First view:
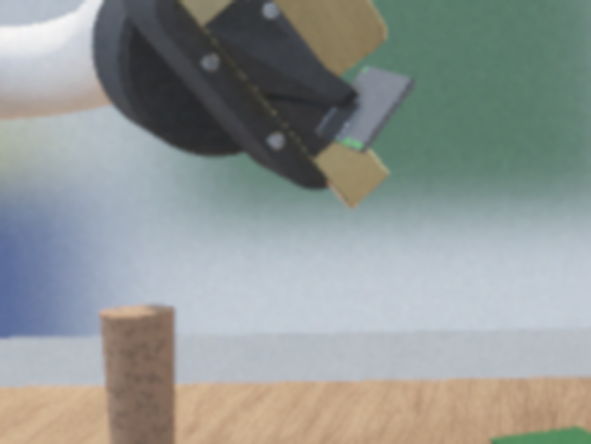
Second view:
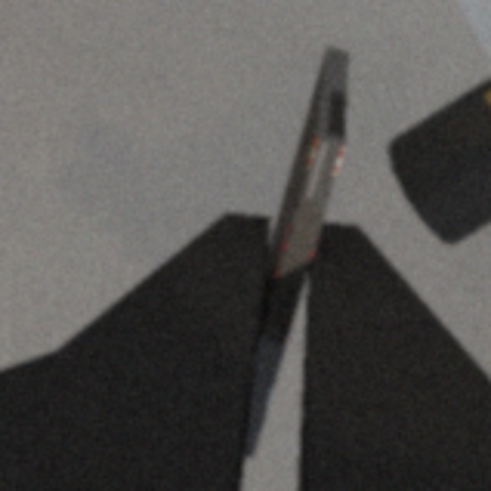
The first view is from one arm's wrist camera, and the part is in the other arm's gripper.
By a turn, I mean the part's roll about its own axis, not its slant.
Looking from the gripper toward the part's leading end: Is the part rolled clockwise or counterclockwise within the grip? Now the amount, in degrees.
clockwise, 11.1 deg
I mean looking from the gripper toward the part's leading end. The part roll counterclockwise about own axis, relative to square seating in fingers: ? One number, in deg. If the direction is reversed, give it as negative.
-11.1
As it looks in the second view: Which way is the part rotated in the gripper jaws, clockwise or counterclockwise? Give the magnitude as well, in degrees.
clockwise, 11.1 deg
